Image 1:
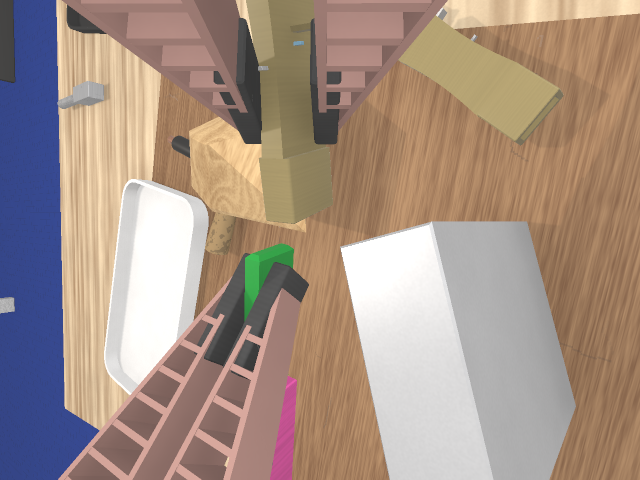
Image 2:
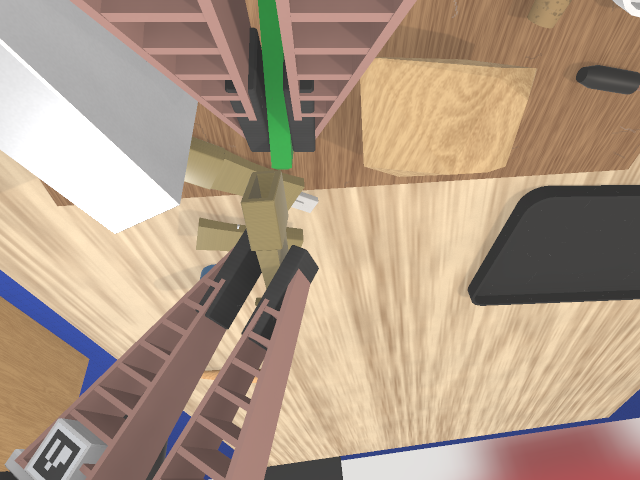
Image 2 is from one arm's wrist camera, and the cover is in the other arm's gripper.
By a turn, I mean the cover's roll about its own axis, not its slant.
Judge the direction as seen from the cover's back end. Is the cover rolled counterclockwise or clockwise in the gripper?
clockwise
